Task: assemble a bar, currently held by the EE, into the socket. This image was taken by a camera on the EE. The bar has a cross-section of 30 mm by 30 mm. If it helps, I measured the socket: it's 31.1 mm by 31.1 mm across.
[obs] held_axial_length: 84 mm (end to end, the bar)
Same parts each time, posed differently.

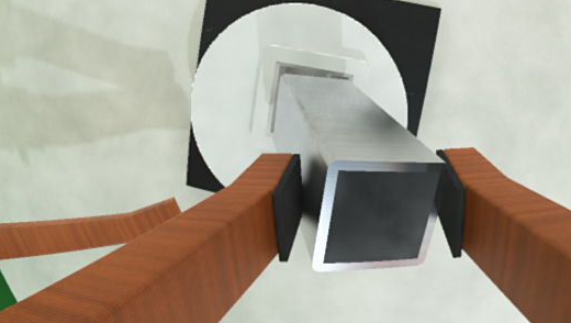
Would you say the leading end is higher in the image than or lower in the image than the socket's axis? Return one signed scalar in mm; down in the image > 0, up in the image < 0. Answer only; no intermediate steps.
-0.1

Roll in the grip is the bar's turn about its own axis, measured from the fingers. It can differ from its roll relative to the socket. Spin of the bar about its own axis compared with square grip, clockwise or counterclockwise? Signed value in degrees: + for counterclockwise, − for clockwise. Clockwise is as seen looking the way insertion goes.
-12

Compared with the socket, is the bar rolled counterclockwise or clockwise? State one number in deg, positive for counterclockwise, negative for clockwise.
1

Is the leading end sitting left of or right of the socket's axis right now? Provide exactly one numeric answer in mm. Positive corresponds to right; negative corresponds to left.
3.4
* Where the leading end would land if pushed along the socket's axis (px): (315, 106)

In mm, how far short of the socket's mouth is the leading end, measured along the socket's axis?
Unclear when looking along the axis: about 9 to 29 mm. A side view would help.

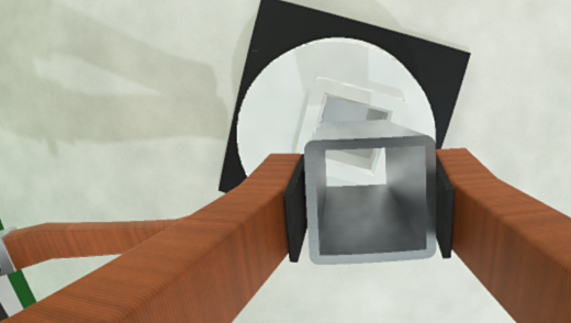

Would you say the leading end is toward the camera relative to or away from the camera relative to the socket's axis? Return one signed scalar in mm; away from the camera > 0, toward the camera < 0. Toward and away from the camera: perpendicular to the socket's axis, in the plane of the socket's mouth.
0.4

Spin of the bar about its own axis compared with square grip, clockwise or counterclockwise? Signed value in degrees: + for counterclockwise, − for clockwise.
0

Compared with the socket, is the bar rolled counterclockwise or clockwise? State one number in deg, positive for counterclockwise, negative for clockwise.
17

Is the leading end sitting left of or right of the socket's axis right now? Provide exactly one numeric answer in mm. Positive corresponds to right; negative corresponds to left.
3.6
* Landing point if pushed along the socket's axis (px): (356, 136)
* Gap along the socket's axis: 31.0 mm

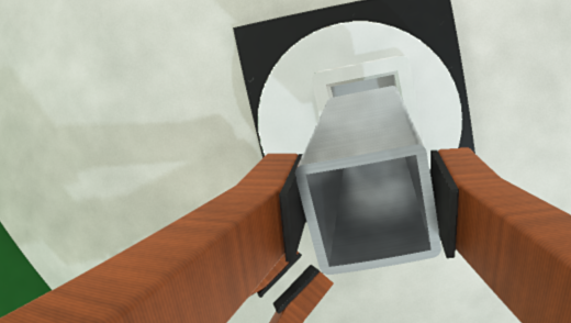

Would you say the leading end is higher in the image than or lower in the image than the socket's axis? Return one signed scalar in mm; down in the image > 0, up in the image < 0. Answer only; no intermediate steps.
0.1

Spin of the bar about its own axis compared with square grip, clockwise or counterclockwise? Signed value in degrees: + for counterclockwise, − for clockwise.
9

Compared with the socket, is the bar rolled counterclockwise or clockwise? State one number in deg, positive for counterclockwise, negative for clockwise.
0

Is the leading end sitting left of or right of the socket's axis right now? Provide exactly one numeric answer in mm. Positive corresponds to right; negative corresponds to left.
-0.5
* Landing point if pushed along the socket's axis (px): (367, 112)

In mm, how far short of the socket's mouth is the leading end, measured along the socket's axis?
Unclear when looking along the axis: about 22 to 44 mm. A side view would help.

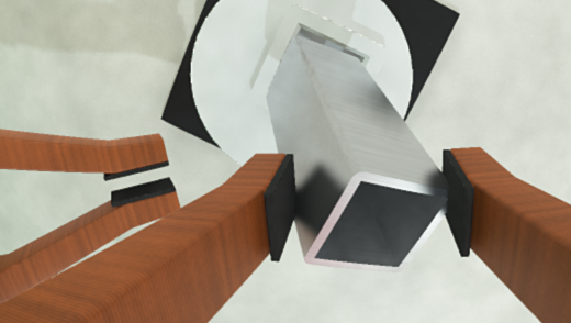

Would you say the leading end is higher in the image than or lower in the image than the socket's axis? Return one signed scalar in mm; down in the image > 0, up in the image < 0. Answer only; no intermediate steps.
-1.5

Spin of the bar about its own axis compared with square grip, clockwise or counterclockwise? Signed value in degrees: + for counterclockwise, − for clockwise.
-30

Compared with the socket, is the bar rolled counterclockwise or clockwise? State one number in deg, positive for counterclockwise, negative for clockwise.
1

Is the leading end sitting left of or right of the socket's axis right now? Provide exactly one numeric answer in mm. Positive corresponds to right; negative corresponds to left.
-1.4
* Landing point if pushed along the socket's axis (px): (314, 71)

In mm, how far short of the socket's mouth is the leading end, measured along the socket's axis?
Unclear when looking along the axis: about 13 to 32 mm. A side view would help.

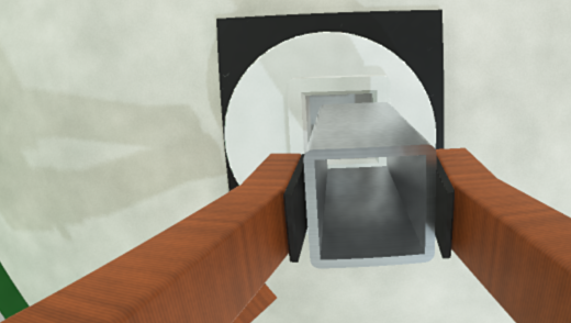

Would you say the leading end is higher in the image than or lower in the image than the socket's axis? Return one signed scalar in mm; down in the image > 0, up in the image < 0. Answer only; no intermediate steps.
0.5

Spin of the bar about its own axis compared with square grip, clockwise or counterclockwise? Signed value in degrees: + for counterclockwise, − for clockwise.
0

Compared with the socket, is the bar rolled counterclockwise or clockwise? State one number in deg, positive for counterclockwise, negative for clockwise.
0

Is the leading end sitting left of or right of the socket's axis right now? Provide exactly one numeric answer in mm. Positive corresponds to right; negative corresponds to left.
7.3
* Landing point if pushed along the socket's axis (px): (356, 129)

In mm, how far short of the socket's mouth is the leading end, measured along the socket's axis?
Unclear when looking along the axis: about 13 to 34 mm. A side view would help.

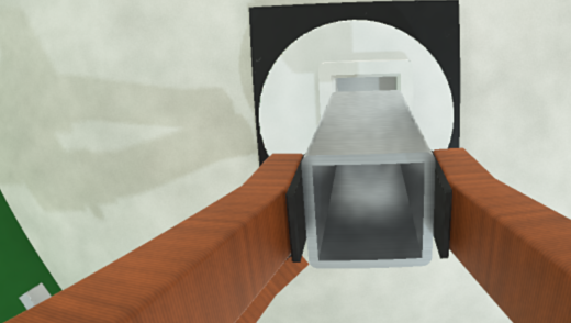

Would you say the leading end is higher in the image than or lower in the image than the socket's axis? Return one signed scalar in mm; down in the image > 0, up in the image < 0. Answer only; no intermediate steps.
0.0

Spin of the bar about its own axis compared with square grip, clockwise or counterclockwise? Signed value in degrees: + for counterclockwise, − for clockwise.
0

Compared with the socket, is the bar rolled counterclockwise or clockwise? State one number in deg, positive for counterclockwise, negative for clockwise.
0

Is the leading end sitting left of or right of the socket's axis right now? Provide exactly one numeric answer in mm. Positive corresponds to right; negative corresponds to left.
0.0
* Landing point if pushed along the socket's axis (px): (366, 108)

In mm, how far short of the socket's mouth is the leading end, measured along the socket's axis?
Unclear when looking along the axis: about 33 to 56 mm. A side view would help.

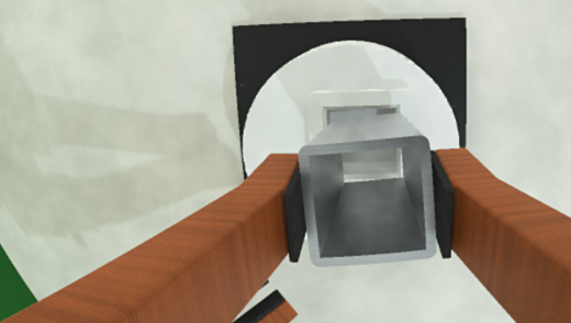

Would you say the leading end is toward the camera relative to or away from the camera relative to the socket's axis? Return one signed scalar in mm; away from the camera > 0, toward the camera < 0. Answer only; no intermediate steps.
-0.1

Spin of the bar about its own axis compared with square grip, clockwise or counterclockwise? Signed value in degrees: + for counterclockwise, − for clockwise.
4

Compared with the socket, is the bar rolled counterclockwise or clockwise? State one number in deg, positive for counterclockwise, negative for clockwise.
4

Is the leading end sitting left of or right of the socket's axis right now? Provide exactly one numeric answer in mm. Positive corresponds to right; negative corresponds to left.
3.9
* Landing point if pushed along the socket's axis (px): (370, 143)
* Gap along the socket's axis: 11.7 mm

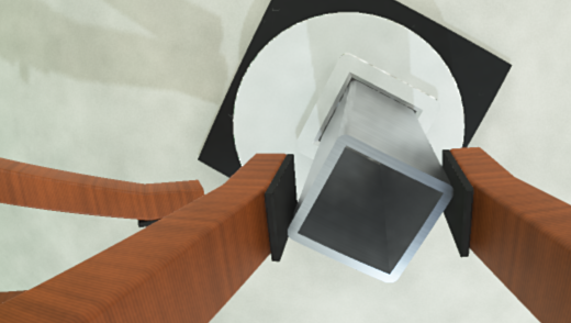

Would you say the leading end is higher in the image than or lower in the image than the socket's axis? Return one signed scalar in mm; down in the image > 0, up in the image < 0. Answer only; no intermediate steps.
-0.4

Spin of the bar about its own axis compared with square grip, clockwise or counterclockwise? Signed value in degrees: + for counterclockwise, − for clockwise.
-29

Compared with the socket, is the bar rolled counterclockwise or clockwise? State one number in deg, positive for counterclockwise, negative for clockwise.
0

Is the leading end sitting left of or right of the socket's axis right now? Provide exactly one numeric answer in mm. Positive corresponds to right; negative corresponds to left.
0.2
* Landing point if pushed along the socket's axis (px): (367, 126)

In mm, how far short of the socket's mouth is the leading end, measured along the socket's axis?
Unclear when looking along the axis: about 0 to 16 mm. A side view would help.
